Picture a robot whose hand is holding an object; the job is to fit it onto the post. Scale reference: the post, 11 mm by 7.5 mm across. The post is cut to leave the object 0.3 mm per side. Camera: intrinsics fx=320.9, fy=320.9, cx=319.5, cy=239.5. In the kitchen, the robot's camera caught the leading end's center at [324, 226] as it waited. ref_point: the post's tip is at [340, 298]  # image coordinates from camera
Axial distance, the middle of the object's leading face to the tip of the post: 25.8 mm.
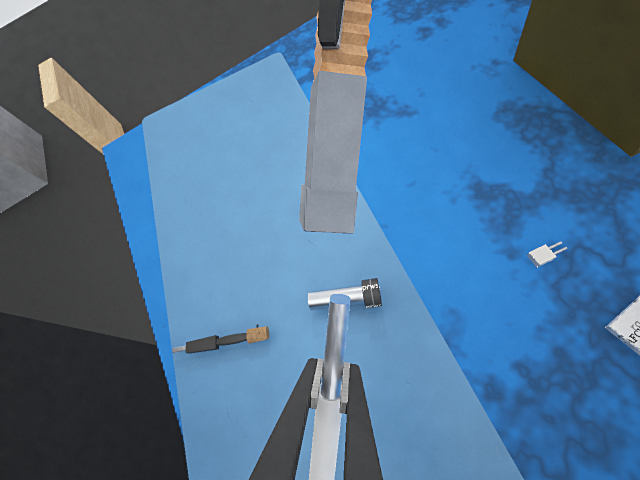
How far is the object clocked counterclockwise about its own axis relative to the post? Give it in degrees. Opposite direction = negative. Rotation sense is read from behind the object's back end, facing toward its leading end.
16
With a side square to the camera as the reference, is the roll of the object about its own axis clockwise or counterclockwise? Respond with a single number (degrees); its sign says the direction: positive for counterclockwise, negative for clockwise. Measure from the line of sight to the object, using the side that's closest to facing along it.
9
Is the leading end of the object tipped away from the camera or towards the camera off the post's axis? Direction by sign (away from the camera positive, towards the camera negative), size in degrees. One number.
3
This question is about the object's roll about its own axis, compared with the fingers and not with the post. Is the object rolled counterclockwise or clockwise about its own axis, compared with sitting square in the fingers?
Counterclockwise
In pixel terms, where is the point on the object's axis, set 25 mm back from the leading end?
[330, 154]
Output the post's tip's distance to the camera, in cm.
12.0 cm
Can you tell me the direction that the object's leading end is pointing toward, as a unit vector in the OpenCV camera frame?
[-0.08, 0.97, 0.23]
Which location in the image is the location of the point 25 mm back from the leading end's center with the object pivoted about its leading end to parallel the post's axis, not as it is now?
[331, 154]
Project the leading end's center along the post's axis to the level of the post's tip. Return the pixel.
[318, 295]
